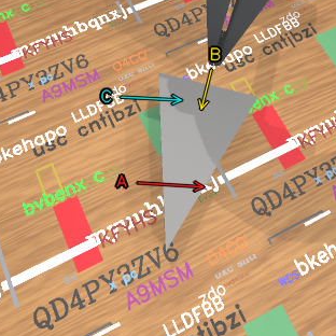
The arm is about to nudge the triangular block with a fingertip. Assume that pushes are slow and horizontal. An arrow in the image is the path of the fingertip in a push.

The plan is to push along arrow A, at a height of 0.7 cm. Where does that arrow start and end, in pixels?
From (137, 182) to (203, 186)

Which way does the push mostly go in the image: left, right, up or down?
right

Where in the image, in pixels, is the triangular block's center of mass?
(191, 144)

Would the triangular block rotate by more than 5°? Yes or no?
Yes
